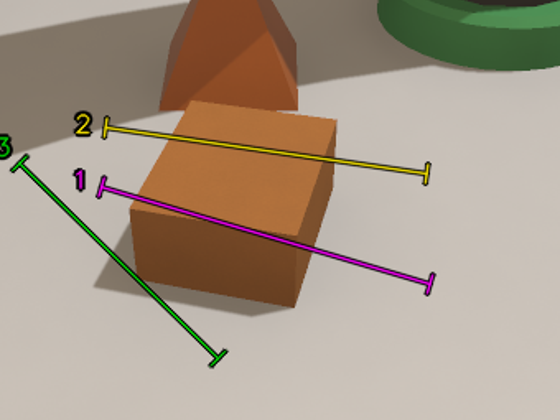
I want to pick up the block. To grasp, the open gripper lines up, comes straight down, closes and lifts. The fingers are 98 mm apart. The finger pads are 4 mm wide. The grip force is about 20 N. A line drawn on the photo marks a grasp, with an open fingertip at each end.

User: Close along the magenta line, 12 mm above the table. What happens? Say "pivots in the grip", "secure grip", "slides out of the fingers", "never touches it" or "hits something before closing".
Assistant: secure grip
